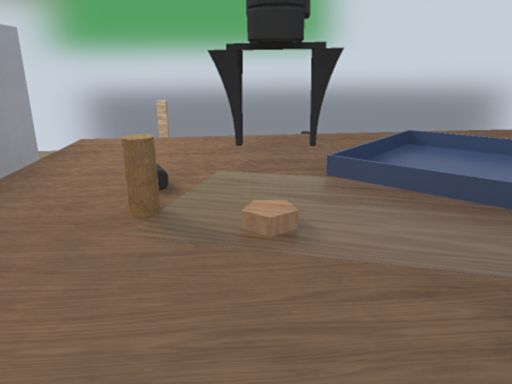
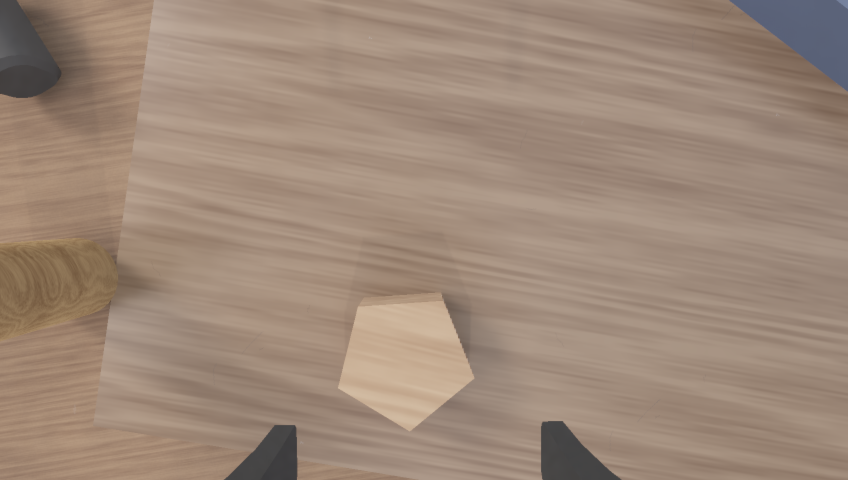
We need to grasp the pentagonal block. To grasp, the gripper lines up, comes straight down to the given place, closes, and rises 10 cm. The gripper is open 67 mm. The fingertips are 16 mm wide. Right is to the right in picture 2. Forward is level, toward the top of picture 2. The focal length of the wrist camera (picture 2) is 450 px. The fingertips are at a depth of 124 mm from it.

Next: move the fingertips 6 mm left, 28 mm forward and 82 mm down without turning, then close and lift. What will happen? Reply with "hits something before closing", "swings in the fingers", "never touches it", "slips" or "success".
success

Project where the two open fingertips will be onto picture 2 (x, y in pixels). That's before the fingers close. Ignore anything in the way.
[331, 294] and [479, 293]

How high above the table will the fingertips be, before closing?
5 mm

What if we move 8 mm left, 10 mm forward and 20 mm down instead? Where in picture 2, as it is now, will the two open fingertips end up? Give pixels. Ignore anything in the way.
[287, 388] and [499, 385]

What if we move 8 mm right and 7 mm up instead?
[319, 464] and [577, 460]

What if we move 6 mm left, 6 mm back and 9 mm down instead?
[284, 455] and [511, 452]
